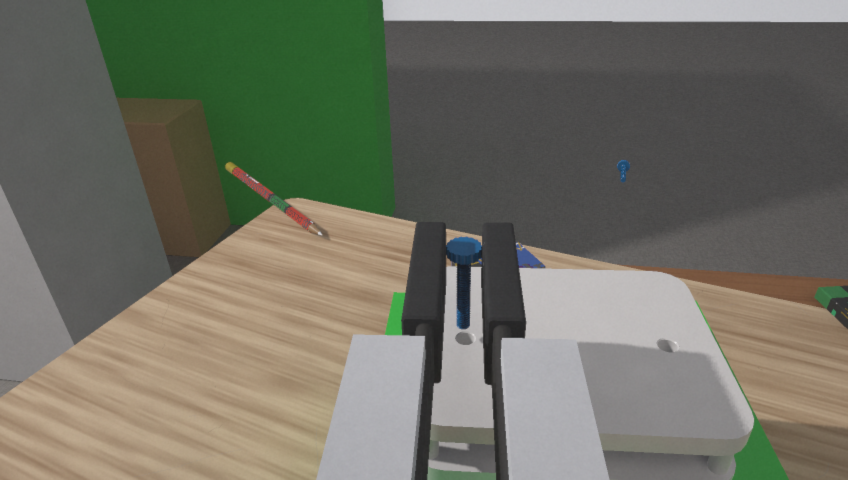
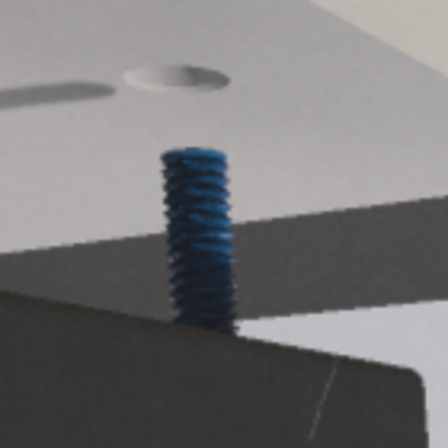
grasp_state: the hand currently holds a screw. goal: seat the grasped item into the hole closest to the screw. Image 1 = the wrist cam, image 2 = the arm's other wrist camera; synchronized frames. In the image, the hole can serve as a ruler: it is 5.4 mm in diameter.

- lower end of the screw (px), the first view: (463, 325)
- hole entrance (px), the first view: (465, 338)
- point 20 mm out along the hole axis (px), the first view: (466, 283)
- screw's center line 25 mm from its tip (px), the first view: (464, 253)
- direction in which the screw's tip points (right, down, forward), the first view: [0.03, 0.85, 0.53]
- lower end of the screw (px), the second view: (194, 155)
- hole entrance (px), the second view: (177, 79)
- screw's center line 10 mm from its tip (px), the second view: (205, 319)
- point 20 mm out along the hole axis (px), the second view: (199, 409)
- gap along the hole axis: 4.6 mm
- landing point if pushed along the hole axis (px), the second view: (189, 78)
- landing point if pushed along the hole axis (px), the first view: (463, 337)
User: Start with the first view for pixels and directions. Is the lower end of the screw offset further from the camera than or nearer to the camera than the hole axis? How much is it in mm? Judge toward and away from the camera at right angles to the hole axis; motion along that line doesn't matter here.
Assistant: further, 0.2 mm
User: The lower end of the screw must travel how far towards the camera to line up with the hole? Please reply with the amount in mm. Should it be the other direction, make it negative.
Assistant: 0.2
